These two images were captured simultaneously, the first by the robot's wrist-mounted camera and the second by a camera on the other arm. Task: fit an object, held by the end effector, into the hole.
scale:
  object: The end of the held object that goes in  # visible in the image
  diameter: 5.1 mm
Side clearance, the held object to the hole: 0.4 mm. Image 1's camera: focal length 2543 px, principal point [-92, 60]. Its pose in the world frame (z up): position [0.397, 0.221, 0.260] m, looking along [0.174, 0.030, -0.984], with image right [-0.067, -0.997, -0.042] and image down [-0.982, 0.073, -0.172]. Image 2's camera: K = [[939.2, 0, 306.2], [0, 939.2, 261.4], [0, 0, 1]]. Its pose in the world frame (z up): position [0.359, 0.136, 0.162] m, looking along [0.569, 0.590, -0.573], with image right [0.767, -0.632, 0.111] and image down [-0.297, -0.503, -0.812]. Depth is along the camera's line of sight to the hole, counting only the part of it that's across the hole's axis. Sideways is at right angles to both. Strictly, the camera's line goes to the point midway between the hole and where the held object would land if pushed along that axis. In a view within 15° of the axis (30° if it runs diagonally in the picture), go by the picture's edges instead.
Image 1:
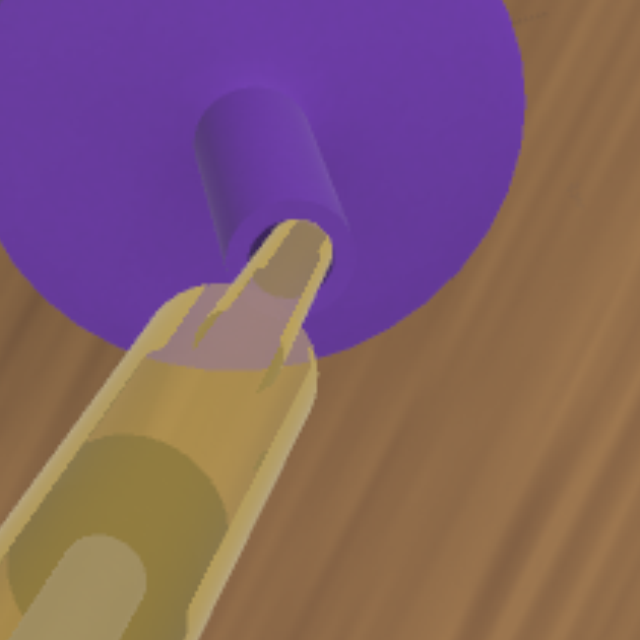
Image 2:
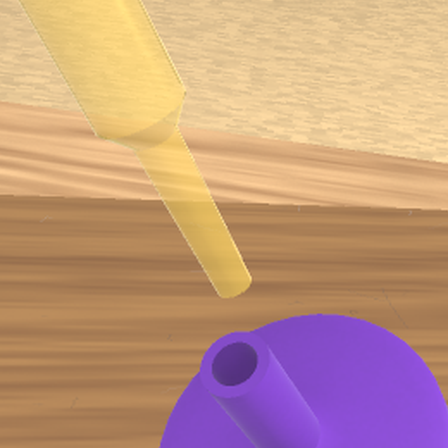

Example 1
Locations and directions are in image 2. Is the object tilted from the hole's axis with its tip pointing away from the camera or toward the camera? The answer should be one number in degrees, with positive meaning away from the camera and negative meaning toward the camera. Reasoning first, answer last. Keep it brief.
Tip at [234, 285]
30 mm back along its center line: [106, 47]
If it were straight, that would be at [112, 102]
The difference has a component of 65.3 px away from the camera
At about 6.76 px/mm, that's 65.3 / 6.76 = 9.7 mm
Its back end leans asin(9.7 / 30) = 19° that way, so its tip points toward the camera
=> -19
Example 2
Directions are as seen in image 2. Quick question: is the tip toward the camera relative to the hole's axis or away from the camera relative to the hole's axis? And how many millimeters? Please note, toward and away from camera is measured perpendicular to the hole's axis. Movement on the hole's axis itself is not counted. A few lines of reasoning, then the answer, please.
Image 2: tip at [234, 285], hole at [234, 363]
Image 1: tip at [299, 249], hole at [291, 259]
Let g be the gap along the axis, d the offset away from image 2's camera, and s the offset to the right in image 2
s ≈ 5.2 mm
In image 2 it looks 6.9 mm out along the axis: 0.58 g + 0.81 d - 0.03 s = 6.9
In image 1 it looks -0.4 mm out along the axis: 0.44 g - 0.37 d - 0.82 s = -0.4
Solving: g = 10.1 mm, d = 1.5 mm
=> 1.5 mm away
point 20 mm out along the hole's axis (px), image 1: [337, 400]
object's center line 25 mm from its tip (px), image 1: [219, 382]
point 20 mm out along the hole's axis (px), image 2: [164, 272]
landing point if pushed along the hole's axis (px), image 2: [264, 329]
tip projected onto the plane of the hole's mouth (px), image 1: [278, 187]
